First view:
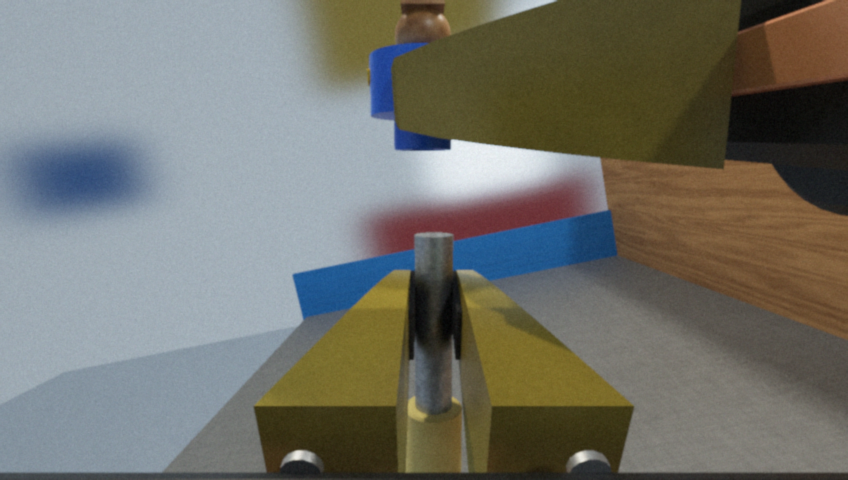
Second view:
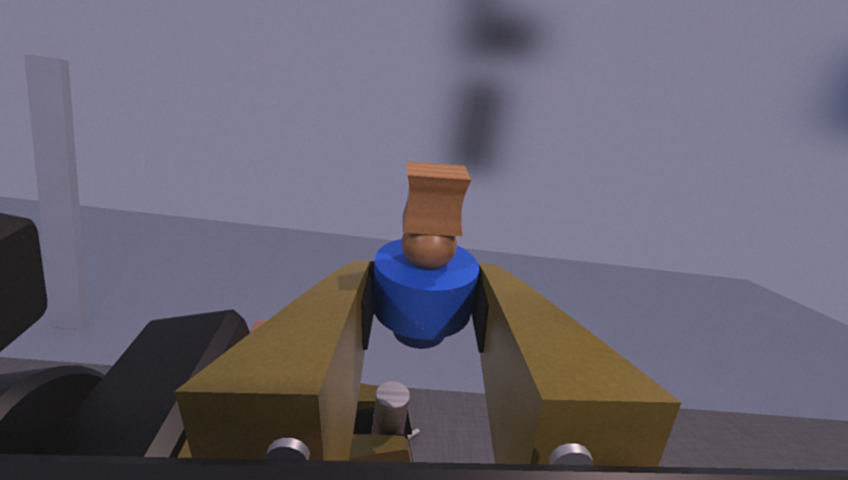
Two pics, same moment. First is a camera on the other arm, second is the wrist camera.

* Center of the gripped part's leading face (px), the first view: (422, 150)
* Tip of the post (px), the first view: (434, 234)
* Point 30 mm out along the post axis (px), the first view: (434, 111)
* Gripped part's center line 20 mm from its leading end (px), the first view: (422, 67)
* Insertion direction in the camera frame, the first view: [0.00, 0.99, 0.14]
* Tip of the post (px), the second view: (393, 394)
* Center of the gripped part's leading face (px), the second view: (419, 331)
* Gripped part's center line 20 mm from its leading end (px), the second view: (426, 269)
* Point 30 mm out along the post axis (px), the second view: (405, 310)
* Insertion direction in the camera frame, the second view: [-0.14, 0.88, 0.45]
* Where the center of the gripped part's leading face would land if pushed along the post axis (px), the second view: (409, 387)
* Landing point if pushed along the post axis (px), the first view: (422, 232)
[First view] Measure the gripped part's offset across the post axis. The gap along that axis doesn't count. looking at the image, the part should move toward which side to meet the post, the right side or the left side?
the right side
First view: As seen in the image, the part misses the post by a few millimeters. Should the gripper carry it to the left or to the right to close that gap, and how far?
To the right, 3 mm
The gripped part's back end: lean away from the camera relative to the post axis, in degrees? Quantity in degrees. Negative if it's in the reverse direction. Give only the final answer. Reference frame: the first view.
-2
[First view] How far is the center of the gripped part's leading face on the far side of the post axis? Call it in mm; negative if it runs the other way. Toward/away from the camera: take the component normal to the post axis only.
5
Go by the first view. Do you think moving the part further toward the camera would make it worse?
No
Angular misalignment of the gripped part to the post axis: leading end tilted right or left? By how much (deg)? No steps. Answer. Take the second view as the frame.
Right, 2 degrees
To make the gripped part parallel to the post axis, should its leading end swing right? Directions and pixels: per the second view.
No
